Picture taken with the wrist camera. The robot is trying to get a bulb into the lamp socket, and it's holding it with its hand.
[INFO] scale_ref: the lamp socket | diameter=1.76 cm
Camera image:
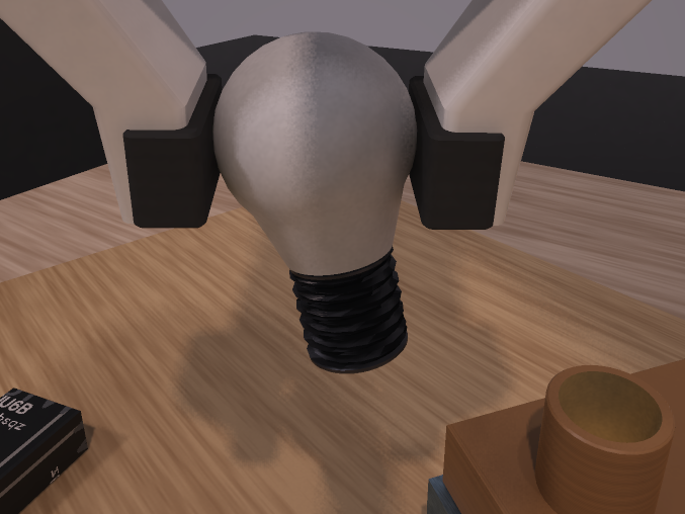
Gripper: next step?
Swing the bulb's tail end 12.2 deg right and 5.3 deg toward the camera, pivoting on its leading end. Move the bulb 42 mm right and 19 mm away from the camera. Then guide it straight in.
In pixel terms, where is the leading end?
[358, 345]
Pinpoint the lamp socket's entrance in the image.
[609, 404]
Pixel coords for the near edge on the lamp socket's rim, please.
[613, 441]
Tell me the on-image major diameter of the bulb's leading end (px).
95
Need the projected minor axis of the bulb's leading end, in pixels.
50
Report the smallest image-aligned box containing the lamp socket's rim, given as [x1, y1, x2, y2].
[558, 371, 661, 442]
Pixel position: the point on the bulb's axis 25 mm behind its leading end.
[329, 202]
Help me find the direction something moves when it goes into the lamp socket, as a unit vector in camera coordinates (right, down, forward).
[0.01, 0.92, 0.40]
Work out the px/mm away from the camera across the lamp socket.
3.9
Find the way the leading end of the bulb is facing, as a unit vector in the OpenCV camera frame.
[0.19, 0.95, 0.25]
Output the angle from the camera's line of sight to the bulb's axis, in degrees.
59.5
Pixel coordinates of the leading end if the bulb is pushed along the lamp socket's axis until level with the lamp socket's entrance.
[358, 434]
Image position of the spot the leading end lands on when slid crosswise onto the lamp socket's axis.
[625, 318]
